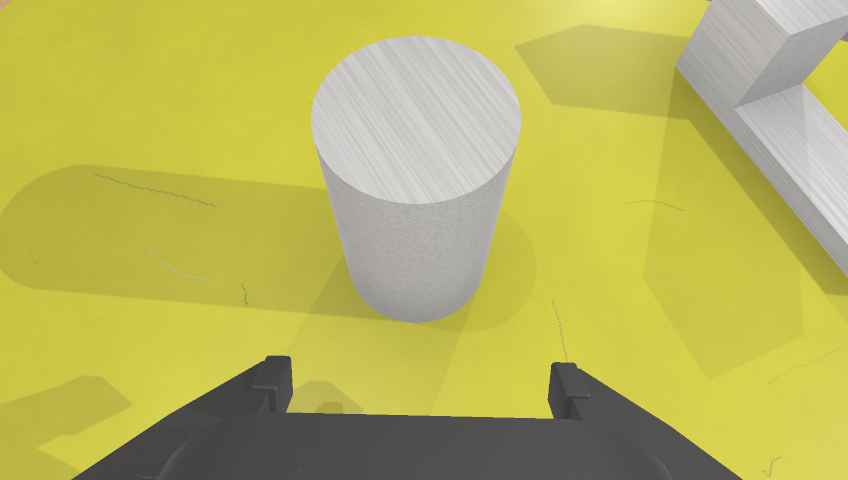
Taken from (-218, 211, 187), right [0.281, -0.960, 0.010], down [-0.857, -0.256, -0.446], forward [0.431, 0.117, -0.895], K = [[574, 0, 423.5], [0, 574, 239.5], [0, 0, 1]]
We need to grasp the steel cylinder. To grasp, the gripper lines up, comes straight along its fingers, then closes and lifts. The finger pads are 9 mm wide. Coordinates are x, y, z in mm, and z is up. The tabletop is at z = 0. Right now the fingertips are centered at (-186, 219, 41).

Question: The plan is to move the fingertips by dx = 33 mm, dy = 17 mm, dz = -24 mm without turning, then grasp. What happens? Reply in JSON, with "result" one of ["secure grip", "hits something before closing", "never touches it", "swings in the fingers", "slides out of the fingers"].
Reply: {"result": "slides out of the fingers"}
